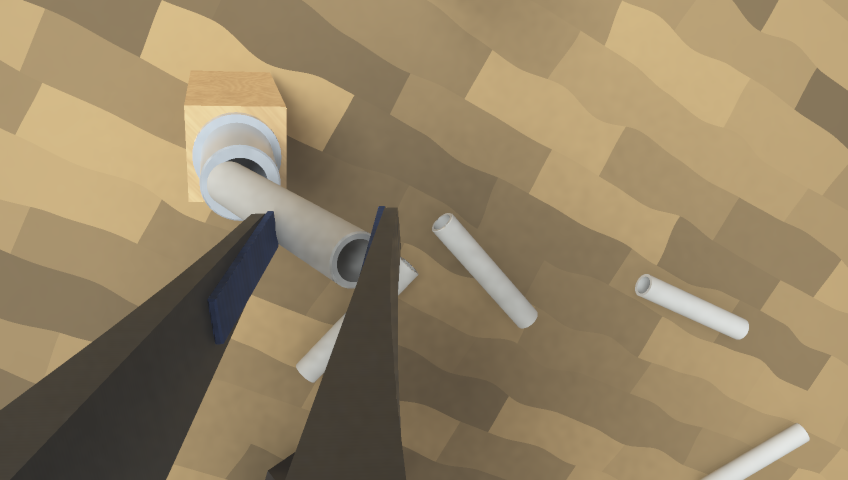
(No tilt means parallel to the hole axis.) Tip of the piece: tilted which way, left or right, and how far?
19.8° to the left
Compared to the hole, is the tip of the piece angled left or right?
Left.
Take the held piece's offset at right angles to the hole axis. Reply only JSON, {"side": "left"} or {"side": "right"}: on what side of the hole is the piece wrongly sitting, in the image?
{"side": "left"}
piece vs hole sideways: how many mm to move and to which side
2.5 mm, right
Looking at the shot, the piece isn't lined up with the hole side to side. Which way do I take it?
Right
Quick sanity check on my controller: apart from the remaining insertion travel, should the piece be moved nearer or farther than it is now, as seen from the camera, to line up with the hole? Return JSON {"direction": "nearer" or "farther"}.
{"direction": "farther"}
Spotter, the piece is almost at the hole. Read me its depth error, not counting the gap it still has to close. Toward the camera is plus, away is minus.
+1.4 mm
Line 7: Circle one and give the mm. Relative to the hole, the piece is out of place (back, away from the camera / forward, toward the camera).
Forward, toward the camera, 1.4 mm
